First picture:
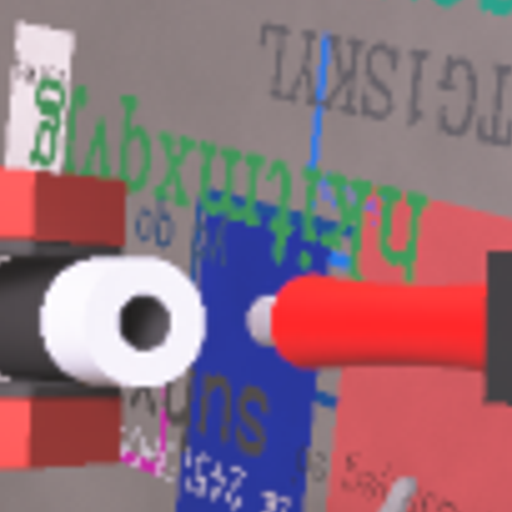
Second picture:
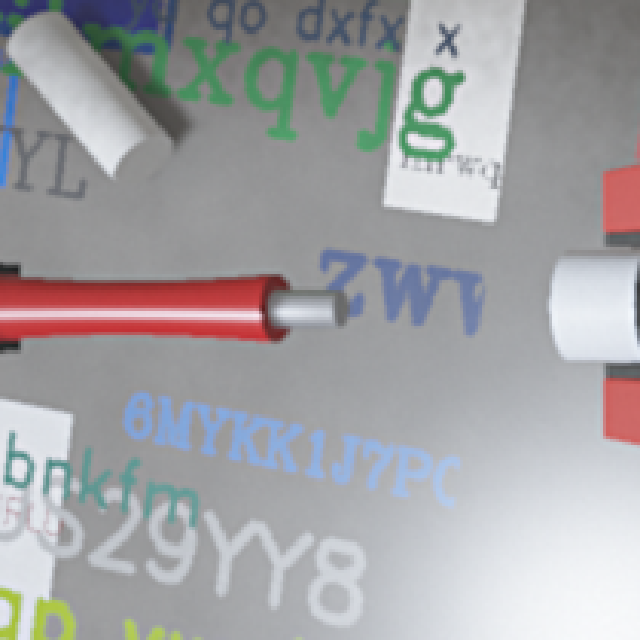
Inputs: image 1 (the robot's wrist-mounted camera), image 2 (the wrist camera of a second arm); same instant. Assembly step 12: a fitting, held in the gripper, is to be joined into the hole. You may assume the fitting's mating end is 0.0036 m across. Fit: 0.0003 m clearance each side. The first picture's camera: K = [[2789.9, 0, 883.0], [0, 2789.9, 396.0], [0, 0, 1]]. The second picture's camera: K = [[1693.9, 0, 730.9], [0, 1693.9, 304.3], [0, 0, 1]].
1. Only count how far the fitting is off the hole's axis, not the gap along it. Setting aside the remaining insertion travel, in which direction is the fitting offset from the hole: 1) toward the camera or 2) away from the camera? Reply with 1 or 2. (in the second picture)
1
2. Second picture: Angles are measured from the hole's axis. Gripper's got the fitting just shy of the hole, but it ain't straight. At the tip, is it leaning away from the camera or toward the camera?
Away
